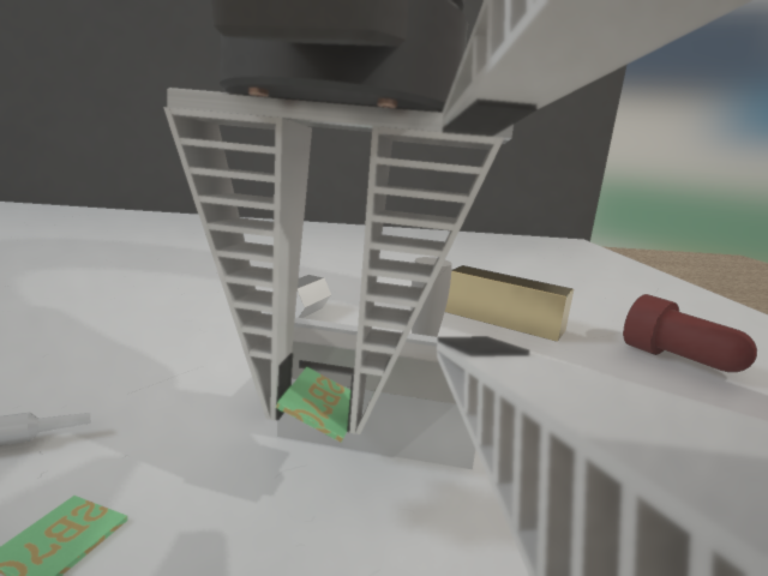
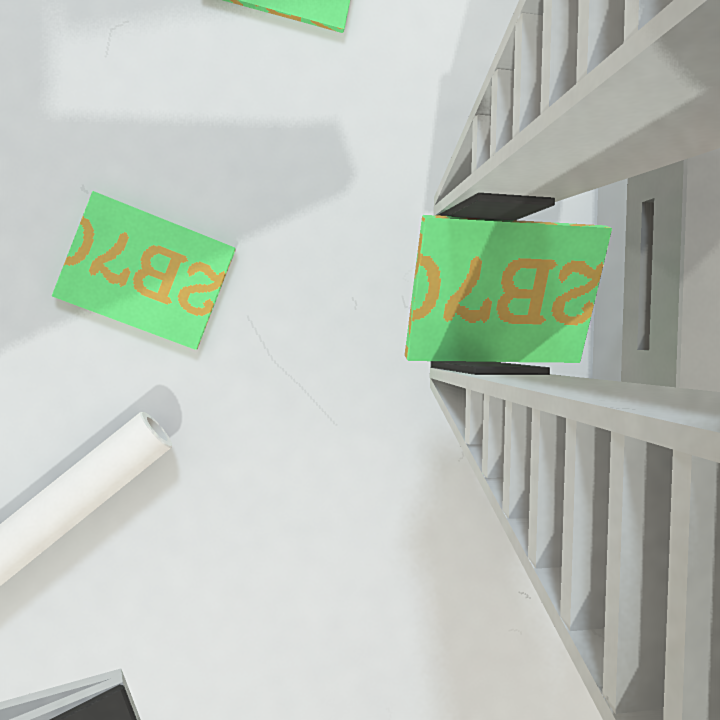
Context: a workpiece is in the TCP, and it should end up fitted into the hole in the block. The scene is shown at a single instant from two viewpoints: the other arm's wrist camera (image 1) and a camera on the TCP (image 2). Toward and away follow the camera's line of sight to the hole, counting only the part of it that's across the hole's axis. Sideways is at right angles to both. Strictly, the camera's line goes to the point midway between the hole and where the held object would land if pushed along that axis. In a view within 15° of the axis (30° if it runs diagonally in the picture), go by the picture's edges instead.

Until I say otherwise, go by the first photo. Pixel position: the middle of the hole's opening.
(330, 368)
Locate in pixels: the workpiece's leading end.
(333, 383)
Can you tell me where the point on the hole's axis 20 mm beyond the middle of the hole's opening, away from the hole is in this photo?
(316, 392)
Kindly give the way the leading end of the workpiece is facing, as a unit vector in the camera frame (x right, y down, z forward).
[0.15, -0.21, 0.97]
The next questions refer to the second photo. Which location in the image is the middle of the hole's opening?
(645, 275)
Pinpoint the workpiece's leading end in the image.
(593, 296)
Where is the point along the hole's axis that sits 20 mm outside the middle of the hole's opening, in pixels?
(533, 271)
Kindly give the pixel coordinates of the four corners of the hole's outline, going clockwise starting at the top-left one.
(642, 202), (654, 197), (649, 350), (637, 349)
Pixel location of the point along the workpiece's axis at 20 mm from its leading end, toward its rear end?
(483, 292)
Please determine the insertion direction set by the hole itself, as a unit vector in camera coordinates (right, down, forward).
[0.99, 0.01, 0.14]
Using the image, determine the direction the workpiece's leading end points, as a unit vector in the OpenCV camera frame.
[0.98, 0.01, 0.21]
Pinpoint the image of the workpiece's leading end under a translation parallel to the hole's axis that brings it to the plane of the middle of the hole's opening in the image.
(638, 297)
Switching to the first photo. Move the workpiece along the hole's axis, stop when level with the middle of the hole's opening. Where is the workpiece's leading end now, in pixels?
(338, 374)
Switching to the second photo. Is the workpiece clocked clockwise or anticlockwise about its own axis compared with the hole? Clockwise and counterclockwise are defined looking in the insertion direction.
Clockwise
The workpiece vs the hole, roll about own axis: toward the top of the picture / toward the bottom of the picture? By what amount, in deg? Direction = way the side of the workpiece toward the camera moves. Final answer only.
Down, 20.9 degrees
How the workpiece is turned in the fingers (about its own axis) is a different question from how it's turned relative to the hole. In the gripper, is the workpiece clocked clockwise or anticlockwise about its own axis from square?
Clockwise
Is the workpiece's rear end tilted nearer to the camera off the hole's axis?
Yes
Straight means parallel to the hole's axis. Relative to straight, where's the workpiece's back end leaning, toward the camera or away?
It's leaning toward the camera.
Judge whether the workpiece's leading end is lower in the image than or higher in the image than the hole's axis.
Lower
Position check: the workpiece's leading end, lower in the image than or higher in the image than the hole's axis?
Lower
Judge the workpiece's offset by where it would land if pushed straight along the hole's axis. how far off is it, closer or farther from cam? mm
farther, 2 mm
